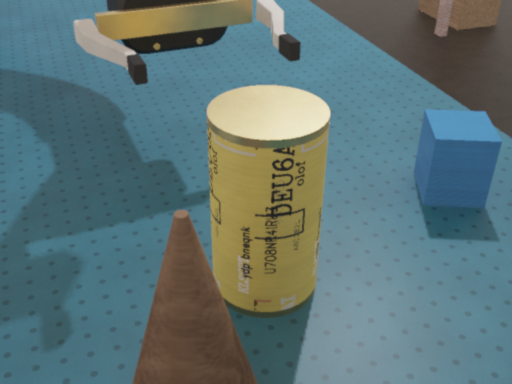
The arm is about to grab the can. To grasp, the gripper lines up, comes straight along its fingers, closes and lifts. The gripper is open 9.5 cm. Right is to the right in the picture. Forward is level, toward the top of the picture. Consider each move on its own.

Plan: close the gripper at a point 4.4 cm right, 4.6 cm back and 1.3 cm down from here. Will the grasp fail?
Yes

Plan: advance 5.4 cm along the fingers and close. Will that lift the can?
No

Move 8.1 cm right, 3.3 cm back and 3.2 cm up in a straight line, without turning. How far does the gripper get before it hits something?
All the way
